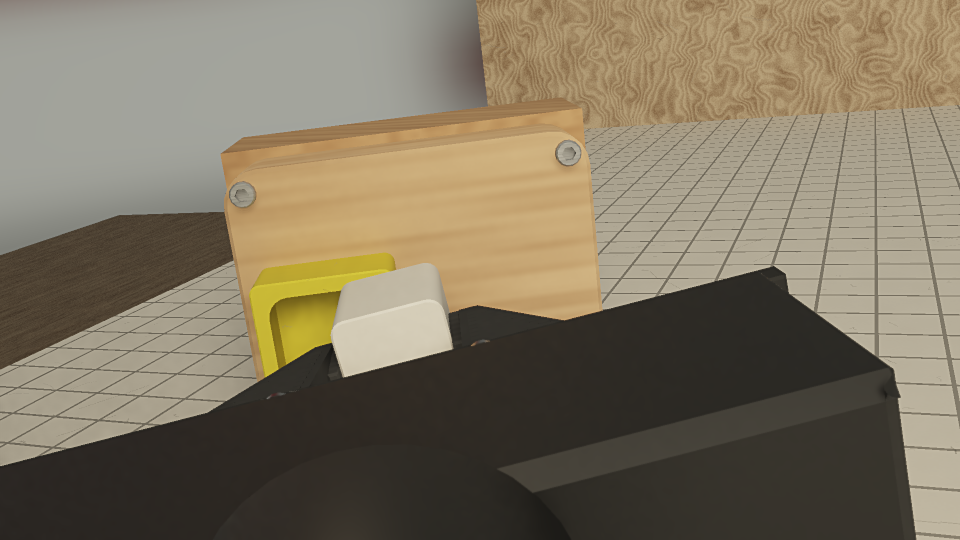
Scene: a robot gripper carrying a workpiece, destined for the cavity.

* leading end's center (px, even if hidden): x=399, y=318
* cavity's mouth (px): x=331, y=346
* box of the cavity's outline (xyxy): [265, 285, 394, 404]
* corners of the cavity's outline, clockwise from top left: x=265, y=300, x=378, y=285, x=394, y=390, x=285, y=404
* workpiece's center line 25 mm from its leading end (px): x=398, y=357
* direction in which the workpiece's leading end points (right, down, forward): [-0.07, -0.26, 0.96]
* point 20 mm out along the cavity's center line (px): x=324, y=377
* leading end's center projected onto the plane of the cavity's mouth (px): x=399, y=308
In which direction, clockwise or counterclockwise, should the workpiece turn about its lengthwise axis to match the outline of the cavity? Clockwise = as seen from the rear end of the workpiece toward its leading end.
clockwise
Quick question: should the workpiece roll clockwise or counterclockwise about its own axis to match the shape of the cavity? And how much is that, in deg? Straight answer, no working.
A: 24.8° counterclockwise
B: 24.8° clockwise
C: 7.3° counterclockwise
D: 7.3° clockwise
D
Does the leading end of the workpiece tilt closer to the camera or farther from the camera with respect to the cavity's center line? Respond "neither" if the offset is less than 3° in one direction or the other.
neither
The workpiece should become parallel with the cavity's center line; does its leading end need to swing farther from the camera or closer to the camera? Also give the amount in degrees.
0.0°
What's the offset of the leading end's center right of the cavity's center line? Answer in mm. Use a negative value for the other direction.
15
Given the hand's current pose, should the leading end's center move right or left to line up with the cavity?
left
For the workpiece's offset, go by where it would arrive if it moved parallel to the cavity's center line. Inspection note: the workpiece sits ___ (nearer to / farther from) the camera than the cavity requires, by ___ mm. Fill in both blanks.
Nearer to, 12 mm
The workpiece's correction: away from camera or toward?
Away from the camera.
